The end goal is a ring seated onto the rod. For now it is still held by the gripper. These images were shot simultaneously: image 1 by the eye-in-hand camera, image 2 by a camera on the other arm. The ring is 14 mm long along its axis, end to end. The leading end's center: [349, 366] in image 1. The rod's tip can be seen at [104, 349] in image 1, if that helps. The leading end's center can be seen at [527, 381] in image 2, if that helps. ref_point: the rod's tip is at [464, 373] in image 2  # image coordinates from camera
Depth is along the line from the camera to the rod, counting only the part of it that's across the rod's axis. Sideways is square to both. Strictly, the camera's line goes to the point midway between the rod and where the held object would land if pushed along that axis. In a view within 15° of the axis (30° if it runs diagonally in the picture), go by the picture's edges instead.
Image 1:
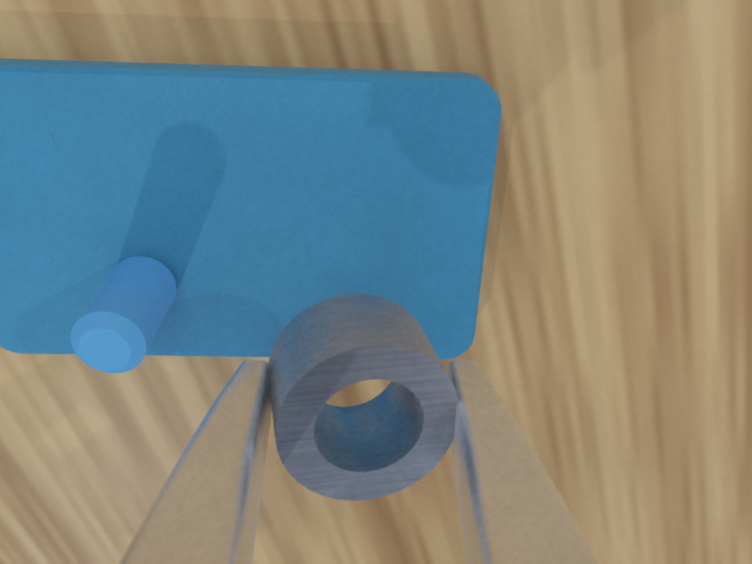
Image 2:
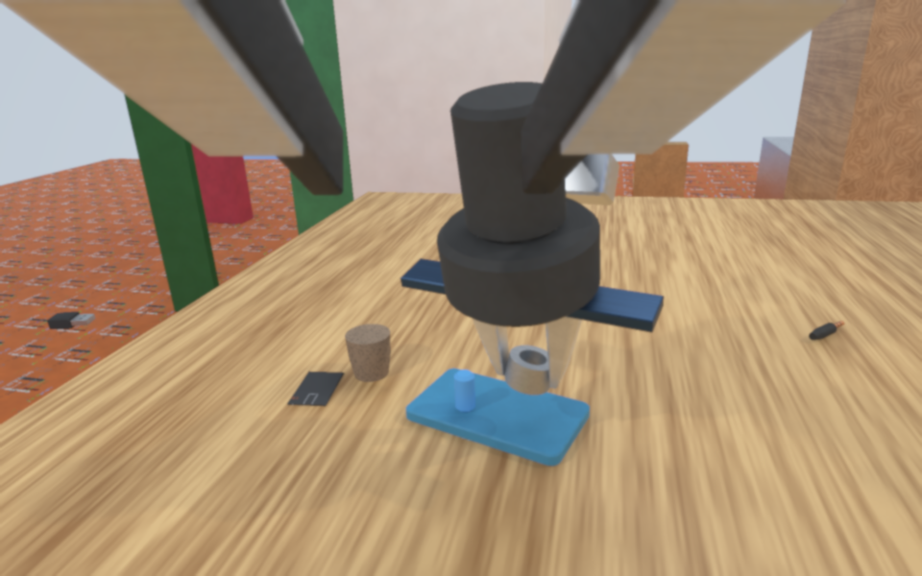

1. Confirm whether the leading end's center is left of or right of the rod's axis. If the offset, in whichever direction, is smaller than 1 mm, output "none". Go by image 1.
Right
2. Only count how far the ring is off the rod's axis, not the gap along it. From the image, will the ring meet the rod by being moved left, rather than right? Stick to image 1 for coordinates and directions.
Yes
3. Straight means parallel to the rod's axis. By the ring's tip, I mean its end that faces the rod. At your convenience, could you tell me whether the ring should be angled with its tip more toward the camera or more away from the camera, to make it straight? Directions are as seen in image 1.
Toward
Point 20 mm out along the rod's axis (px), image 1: [48, 442]
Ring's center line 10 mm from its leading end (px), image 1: [363, 406]
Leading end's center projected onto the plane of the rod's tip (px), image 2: [527, 388]
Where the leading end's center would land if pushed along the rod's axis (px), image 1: [350, 349]
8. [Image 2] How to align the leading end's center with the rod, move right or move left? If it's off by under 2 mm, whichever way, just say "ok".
Left
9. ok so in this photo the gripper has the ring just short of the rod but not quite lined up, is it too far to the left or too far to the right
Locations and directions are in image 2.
too far to the right
